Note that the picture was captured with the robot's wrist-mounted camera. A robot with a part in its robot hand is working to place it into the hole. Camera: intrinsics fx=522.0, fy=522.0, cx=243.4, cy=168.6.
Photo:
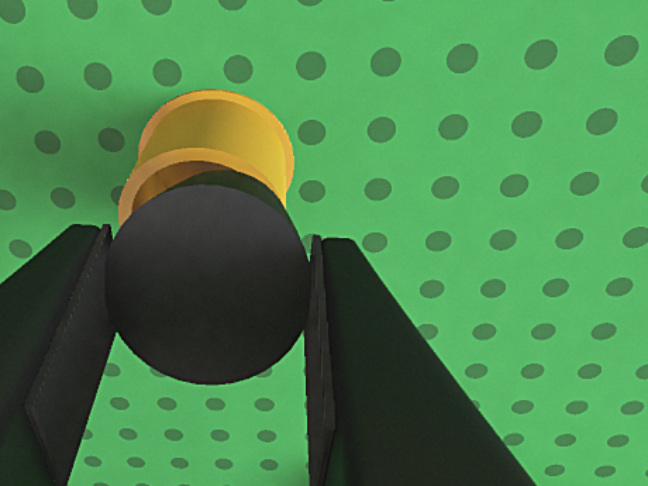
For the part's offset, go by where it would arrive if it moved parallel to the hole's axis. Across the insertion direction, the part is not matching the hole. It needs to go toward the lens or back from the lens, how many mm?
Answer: Back from the lens, 4 mm.
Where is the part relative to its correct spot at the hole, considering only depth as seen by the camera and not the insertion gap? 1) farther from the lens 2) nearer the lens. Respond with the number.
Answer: 2
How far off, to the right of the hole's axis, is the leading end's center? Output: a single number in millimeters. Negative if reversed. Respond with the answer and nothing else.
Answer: 5
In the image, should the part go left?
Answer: Yes
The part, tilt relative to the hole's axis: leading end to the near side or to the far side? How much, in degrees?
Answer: 19.0° to the far side
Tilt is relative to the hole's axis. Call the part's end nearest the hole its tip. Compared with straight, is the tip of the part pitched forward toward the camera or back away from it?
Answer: The tip is pitched back away from the camera.
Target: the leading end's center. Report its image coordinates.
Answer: (223, 237)
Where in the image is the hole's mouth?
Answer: (201, 223)
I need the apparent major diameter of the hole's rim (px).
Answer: 142
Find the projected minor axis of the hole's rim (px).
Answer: 116
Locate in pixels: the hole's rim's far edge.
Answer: (191, 276)
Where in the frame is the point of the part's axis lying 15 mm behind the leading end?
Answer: (214, 265)
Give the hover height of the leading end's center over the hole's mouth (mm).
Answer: 8
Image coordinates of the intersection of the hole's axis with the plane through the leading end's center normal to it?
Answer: (195, 248)
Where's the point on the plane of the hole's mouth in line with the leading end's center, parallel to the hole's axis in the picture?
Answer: (227, 212)
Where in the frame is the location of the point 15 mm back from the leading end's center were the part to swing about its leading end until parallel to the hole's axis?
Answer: (213, 294)
